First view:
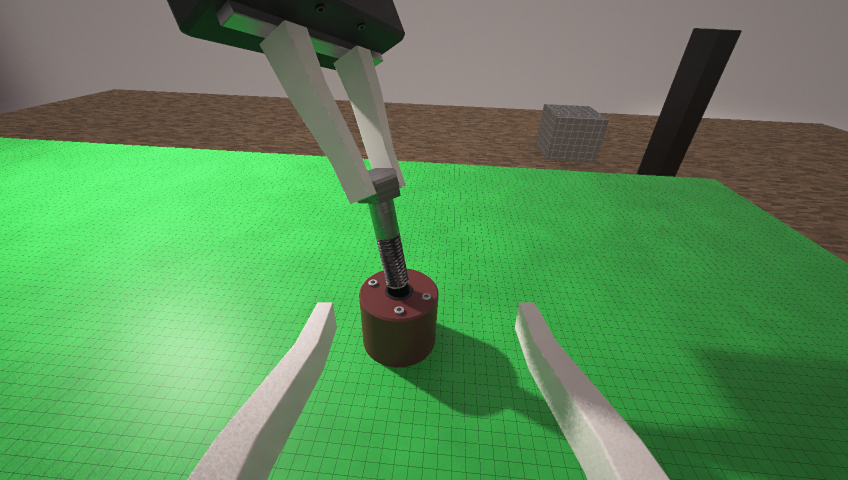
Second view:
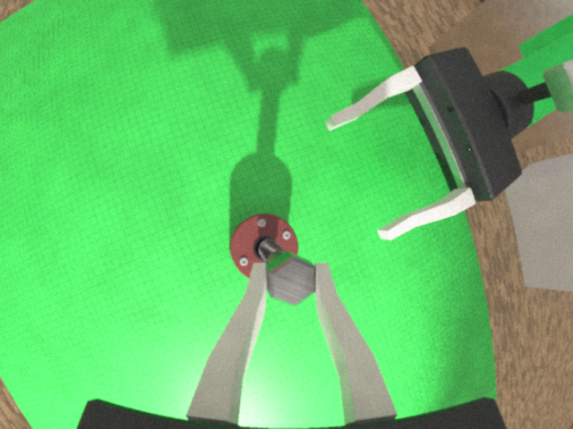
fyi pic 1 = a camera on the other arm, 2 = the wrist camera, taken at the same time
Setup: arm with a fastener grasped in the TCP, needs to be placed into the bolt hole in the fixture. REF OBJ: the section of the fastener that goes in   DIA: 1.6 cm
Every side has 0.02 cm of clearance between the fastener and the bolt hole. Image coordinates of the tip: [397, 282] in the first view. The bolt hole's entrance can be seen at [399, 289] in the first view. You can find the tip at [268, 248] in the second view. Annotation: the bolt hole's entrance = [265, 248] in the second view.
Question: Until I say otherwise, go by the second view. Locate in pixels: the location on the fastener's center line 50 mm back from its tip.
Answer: [282, 267]
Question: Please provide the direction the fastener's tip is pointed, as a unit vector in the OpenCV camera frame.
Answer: [-0.23, -0.11, 0.97]
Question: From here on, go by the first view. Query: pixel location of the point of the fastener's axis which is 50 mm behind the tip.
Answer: [383, 216]
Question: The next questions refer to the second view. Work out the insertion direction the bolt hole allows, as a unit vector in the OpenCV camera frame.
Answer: [-0.22, 0.07, 0.97]
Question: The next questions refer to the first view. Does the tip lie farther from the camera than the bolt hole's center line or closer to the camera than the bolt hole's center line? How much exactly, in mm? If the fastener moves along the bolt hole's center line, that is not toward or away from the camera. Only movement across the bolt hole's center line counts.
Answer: closer, 1 mm
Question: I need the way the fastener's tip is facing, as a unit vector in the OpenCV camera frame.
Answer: [0.14, 0.87, 0.48]
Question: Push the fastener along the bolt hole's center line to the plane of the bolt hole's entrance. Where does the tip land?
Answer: [397, 290]
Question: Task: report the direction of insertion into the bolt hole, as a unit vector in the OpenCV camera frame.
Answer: [-0.03, 0.84, 0.55]
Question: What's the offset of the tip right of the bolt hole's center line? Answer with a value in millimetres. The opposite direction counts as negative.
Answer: -1
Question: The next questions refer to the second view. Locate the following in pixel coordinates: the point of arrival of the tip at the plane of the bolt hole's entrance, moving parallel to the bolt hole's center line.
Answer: [267, 248]
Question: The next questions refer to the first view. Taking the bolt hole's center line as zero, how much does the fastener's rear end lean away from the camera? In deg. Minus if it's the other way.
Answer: 5
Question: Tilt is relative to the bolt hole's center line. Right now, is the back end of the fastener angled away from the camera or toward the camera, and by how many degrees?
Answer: Away from the camera, 5 degrees
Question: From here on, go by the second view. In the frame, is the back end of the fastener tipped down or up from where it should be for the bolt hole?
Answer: down
